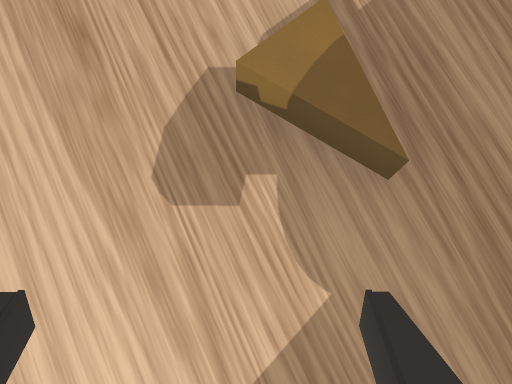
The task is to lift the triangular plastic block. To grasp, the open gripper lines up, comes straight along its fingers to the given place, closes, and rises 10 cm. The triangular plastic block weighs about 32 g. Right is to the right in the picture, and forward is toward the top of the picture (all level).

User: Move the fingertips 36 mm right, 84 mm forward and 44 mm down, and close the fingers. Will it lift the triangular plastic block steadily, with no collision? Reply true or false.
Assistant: true

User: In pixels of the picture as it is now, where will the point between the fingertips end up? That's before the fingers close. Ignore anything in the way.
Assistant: (309, 87)

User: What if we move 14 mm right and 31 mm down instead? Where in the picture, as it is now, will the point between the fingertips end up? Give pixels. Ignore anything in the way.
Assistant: (252, 309)
